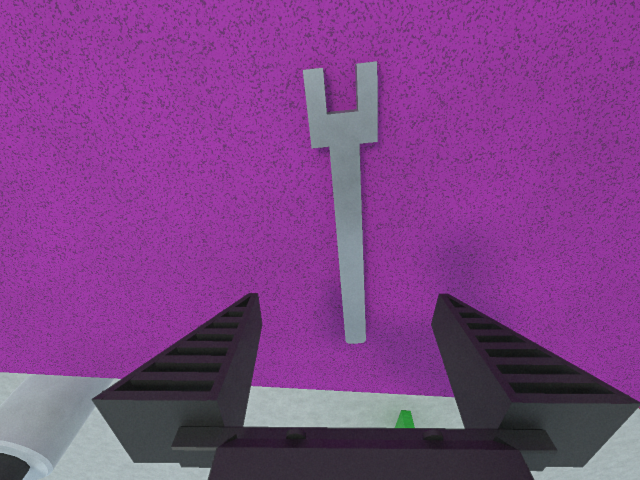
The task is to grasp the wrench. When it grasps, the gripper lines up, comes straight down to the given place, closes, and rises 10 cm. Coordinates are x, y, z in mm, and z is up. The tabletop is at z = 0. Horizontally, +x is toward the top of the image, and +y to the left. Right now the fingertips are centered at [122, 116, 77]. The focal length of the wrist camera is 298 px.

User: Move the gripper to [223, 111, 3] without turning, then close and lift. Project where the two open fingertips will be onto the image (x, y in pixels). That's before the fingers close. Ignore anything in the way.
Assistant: [277, 38] and [436, 37]

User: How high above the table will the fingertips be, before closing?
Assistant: 3 mm

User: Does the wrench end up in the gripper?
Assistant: No.
